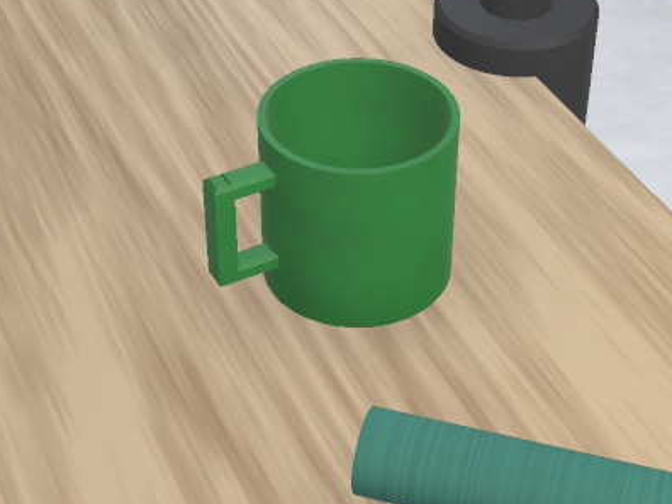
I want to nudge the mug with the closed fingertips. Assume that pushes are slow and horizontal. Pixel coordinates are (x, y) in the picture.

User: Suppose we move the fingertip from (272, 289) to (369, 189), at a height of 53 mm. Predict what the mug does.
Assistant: It slides, and turns counterclockwise by about 20° (seen from above).
